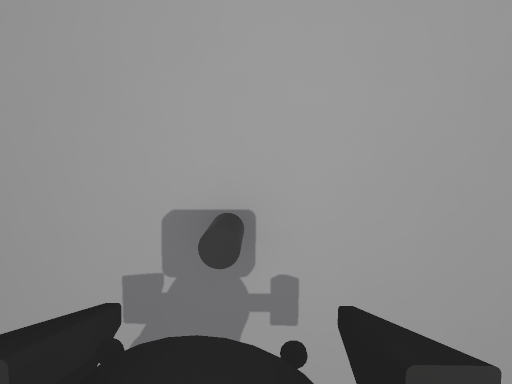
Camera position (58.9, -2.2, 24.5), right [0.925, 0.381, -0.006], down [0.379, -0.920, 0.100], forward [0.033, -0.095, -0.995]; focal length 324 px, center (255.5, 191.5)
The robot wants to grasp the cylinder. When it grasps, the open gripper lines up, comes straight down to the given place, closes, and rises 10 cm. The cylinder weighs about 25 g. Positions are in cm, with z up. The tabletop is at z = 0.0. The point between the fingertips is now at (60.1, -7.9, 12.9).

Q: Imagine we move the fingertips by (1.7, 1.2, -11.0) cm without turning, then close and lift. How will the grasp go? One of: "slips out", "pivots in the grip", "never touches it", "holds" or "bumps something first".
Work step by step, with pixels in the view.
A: Open fingertips: (214, 234) and (328, 236)
Their height above the table: 2.0 cm
Way in: a finger hits the cylinder at (205, 253).
Answer: bumps something first

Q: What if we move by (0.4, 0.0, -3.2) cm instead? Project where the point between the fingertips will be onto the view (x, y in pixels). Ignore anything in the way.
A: (243, 285)

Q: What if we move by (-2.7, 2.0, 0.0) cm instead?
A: (181, 238)
